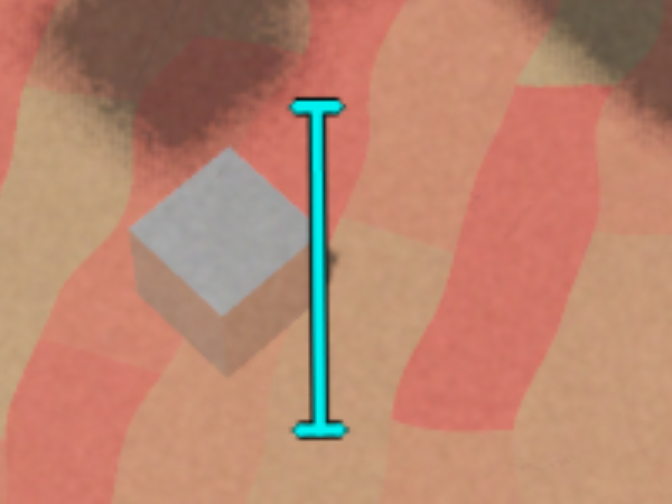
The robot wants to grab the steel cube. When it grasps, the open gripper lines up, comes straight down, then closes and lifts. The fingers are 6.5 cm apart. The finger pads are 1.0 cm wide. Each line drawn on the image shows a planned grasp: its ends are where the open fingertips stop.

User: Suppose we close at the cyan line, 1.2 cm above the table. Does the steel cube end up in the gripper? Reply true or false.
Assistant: false
